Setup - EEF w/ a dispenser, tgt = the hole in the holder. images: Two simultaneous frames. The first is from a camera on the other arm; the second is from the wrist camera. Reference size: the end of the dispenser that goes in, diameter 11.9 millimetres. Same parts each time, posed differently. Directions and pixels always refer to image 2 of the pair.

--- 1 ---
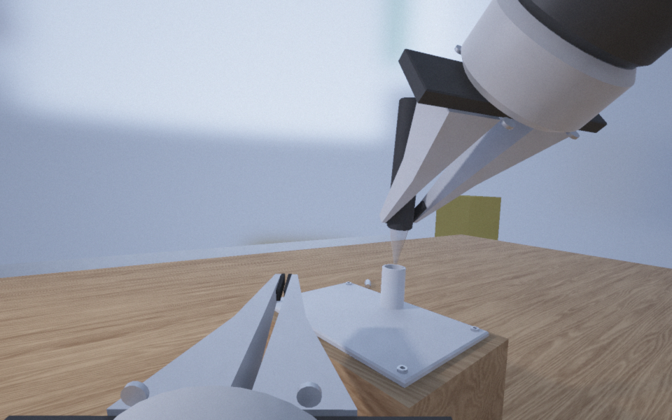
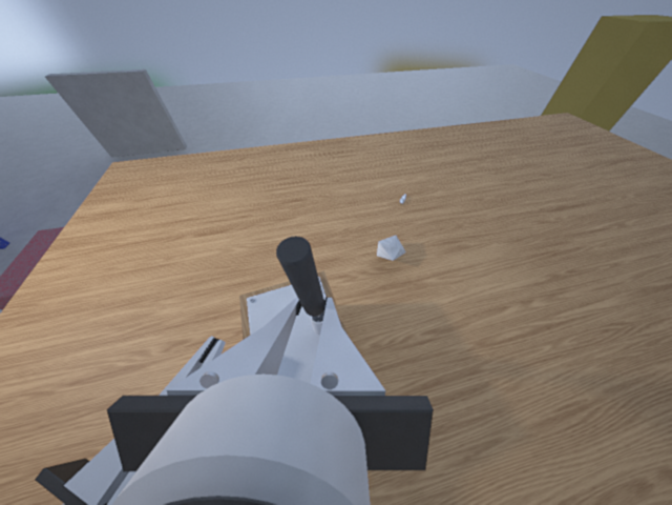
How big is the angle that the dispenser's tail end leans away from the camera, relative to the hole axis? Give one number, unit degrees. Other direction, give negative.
-6
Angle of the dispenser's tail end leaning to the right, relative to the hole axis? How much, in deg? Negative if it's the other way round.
-3
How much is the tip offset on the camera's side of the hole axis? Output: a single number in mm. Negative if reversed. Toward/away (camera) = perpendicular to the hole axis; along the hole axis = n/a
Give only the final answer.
1
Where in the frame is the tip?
[318, 315]
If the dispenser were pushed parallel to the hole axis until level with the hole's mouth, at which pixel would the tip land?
[318, 317]

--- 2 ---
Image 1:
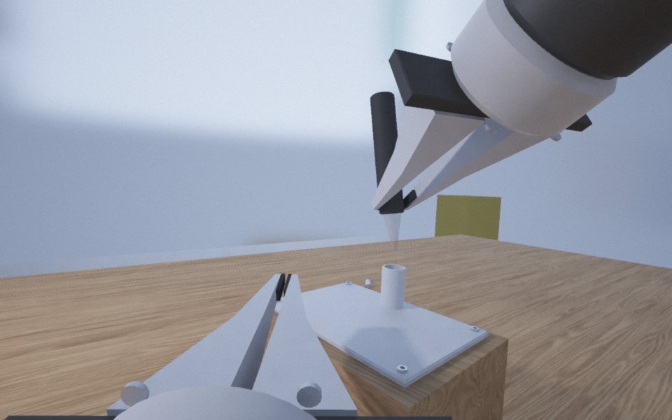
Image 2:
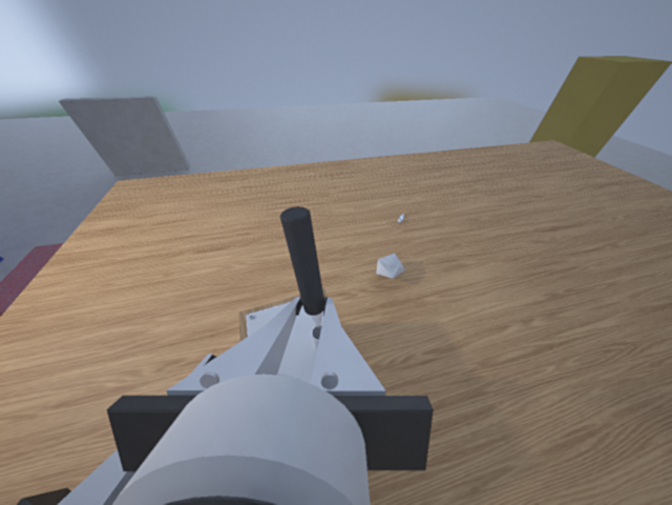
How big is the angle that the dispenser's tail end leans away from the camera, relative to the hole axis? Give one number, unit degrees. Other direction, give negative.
9
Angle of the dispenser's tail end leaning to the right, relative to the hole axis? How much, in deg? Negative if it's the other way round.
-2
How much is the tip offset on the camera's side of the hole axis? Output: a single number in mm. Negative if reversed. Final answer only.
0
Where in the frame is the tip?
[318, 326]
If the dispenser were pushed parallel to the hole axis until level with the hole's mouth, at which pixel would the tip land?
[319, 332]

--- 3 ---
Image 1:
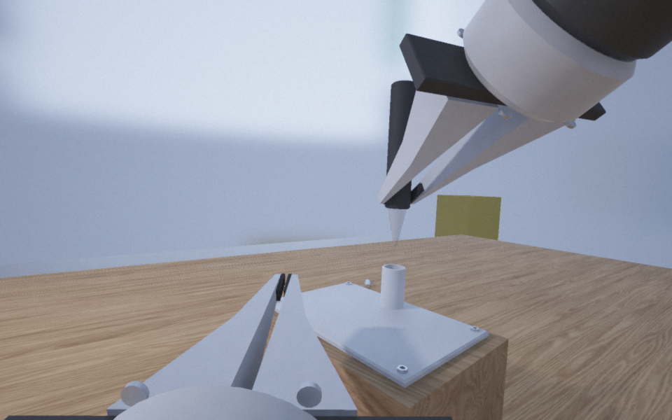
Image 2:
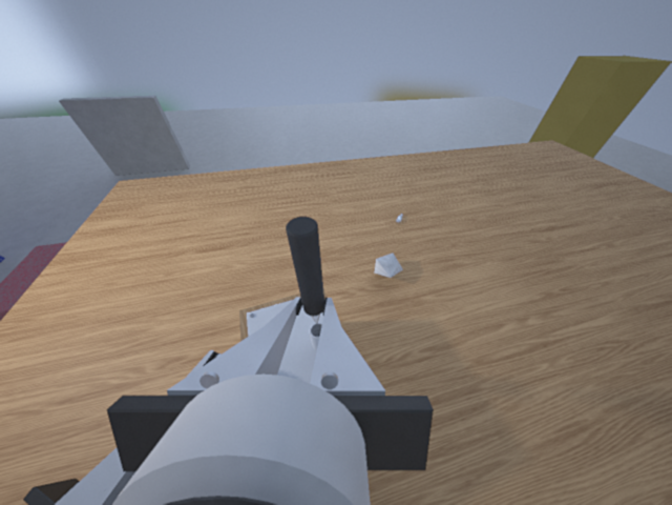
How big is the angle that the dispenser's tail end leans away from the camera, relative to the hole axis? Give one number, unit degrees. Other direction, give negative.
0
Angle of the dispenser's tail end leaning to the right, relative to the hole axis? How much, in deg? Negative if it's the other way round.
0
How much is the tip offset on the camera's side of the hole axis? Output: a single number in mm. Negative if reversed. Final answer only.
0
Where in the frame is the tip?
[316, 322]
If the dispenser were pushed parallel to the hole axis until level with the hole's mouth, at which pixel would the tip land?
[317, 330]
